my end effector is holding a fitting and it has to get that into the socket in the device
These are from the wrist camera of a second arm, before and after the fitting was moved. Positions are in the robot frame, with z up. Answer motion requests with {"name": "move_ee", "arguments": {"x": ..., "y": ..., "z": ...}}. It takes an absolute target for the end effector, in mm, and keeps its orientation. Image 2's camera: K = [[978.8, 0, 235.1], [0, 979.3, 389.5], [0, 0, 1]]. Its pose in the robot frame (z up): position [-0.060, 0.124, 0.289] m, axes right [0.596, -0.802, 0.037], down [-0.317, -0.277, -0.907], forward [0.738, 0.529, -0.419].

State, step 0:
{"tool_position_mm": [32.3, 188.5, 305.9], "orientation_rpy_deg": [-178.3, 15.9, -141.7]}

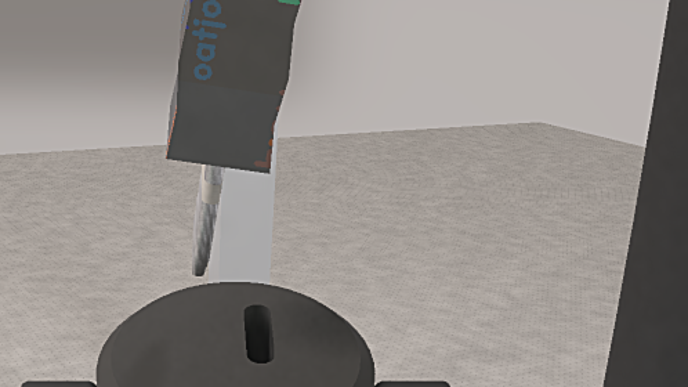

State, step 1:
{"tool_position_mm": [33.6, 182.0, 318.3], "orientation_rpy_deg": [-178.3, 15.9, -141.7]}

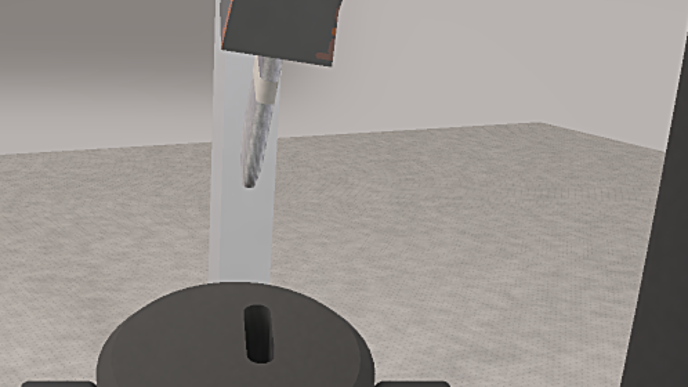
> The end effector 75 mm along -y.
{"name": "move_ee", "arguments": {"x": 33.6, "y": 107.0, "z": 318.3}}
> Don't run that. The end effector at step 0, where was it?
[32.3, 188.5, 305.9]
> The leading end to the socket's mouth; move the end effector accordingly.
{"name": "move_ee", "arguments": {"x": 37.2, "y": 181.5, "z": 295.9}}
